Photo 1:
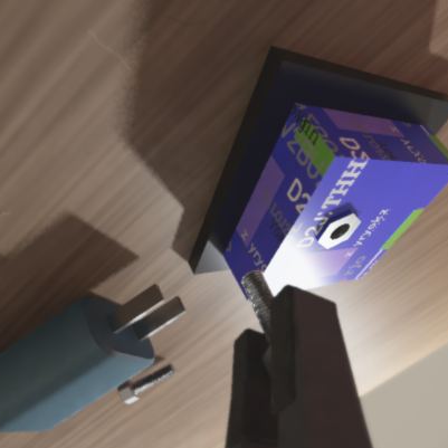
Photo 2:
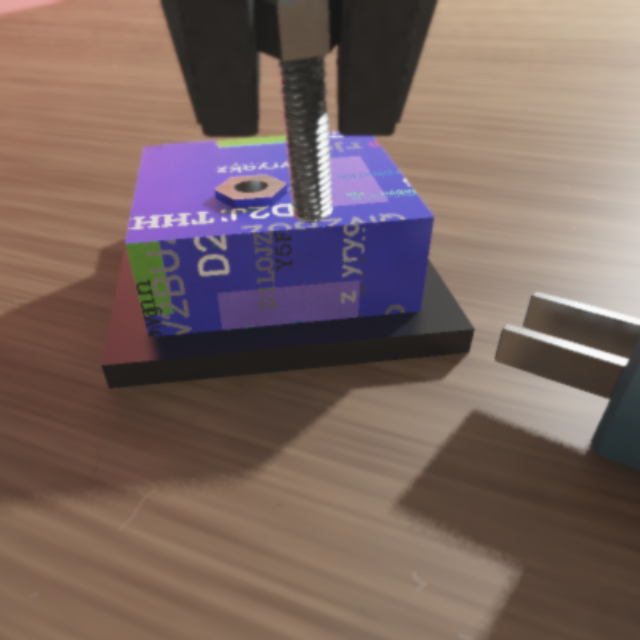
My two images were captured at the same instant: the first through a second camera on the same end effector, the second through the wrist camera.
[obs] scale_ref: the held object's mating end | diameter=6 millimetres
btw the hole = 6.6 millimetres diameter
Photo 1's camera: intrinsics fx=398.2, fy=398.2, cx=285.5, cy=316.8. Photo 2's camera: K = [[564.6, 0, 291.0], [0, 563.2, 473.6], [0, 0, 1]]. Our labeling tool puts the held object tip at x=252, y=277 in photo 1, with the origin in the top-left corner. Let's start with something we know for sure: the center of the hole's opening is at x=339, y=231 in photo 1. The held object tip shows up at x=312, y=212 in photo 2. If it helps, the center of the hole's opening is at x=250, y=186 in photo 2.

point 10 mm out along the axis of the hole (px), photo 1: x=358, y=259
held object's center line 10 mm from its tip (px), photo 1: x=267, y=309
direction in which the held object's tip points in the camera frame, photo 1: [-0.38, -0.79, 0.49]
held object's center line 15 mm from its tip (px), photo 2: x=304, y=100
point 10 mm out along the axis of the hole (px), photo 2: x=246, y=126
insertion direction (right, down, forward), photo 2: [0.03, 0.70, 0.72]
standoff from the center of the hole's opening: 0.55 cm
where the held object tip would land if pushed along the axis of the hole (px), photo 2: x=312, y=248
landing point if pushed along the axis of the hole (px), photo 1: x=242, y=260
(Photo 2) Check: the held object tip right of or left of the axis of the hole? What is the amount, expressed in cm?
1.01 cm right
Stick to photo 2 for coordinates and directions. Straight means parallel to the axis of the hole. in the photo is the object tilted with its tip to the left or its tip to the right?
right
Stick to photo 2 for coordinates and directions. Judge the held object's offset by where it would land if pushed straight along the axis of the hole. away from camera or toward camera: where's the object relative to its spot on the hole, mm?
toward camera, 28.5 mm
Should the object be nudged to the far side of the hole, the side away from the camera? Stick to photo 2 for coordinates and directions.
Yes
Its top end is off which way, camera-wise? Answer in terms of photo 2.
Toward the camera.
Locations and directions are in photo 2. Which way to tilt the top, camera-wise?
Away from the camera.
